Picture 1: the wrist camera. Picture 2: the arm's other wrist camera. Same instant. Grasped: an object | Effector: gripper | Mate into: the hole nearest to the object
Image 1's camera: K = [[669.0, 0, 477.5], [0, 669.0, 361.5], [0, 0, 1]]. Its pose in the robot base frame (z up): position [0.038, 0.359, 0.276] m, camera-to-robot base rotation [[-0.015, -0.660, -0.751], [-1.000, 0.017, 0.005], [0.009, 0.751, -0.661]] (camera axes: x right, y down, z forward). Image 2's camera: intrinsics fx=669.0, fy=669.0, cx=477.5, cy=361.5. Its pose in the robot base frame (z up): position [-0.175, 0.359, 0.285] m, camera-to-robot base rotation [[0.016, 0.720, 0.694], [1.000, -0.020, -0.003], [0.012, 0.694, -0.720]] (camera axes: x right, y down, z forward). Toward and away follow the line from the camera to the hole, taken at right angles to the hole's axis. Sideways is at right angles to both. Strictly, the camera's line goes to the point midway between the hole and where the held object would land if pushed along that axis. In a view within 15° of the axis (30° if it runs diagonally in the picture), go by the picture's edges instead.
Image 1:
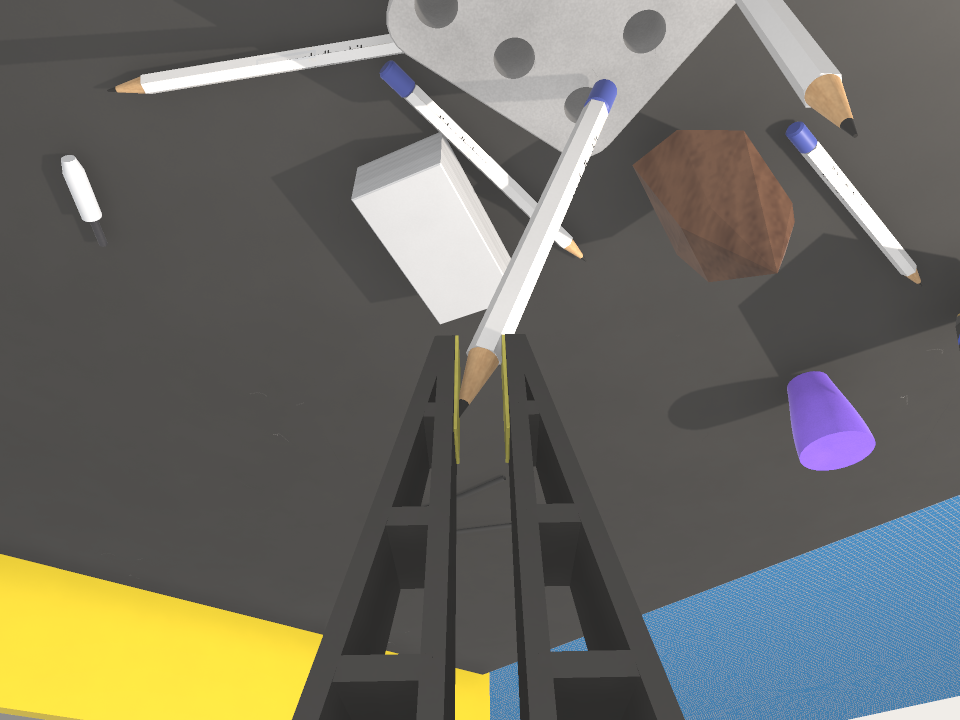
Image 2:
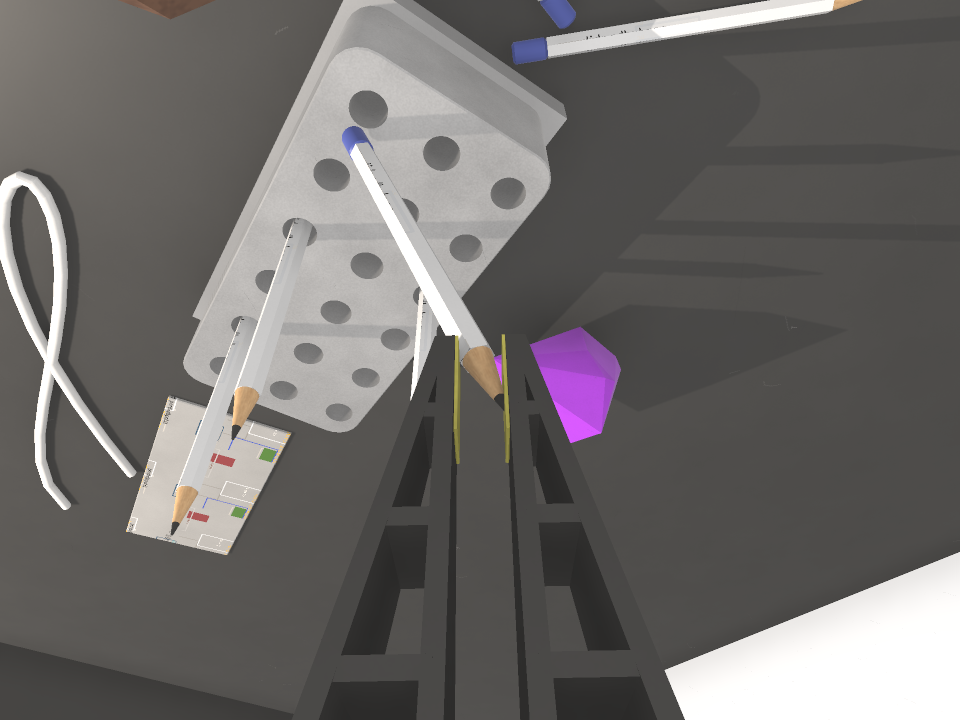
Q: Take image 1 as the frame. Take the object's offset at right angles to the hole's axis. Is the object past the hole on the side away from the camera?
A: No
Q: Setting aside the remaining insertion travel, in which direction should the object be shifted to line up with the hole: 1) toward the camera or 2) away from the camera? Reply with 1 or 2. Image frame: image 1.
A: 2
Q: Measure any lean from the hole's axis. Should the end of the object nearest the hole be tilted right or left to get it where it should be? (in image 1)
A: left
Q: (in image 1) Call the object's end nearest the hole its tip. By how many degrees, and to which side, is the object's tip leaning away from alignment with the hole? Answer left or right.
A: 19 degrees, right
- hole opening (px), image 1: (583, 105)
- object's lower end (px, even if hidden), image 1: (605, 89)
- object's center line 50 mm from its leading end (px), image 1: (567, 172)
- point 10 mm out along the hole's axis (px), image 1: (587, 120)
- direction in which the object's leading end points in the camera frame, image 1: [0.33, -0.73, 0.60]
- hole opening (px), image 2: (368, 109)
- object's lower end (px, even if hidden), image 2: (353, 136)
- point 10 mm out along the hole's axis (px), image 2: (365, 122)
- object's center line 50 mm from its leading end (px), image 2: (390, 203)
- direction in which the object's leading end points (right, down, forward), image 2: [-0.35, -0.63, 0.69]
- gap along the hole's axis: 4.1 mm
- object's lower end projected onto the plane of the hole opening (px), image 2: (354, 131)
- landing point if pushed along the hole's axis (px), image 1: (603, 84)
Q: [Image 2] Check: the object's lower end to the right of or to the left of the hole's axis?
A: left
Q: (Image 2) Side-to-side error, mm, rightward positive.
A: -2.7 mm
